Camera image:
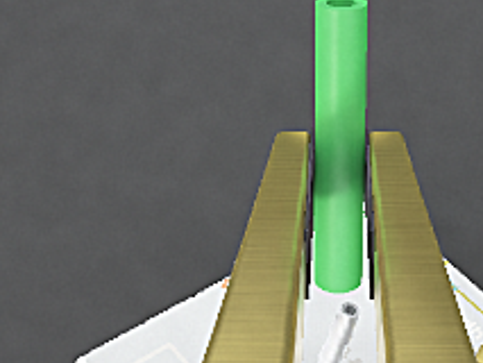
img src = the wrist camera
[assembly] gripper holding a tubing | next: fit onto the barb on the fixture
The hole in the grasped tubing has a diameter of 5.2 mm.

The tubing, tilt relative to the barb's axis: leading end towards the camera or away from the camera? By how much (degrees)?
10 degrees towards
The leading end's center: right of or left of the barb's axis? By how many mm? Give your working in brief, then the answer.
Leading end at [338, 281], barb at [350, 309]
Gap along the axis ≈ 5.7 mm
Pushed straight on, it lands at [329, 302]
Its miss has a component of 21.8 px left
Scale that way ≈ 5.38 px/mm
Offset = 21.8 / 5.38 = 4.1 mm
Final answer: 4.1 mm left
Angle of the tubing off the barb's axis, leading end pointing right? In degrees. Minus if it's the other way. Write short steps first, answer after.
Leading end at [338, 281]
50 mm back along its center line: [341, 22]
If it were straight, that would be at [421, 65]
The difference has a component of 93.8 px left
At about 6.07 px/mm, that's 93.8 / 6.07 = 15.5 mm
Its tail end leans asin(15.5 / 50) = 18° that way, so its leading end points right
Final answer: +18
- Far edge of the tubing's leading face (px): [344, 268]
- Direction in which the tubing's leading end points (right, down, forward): [-0.01, 0.96, 0.28]
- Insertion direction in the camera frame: [-0.26, 0.83, 0.49]
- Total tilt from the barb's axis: 20 degrees
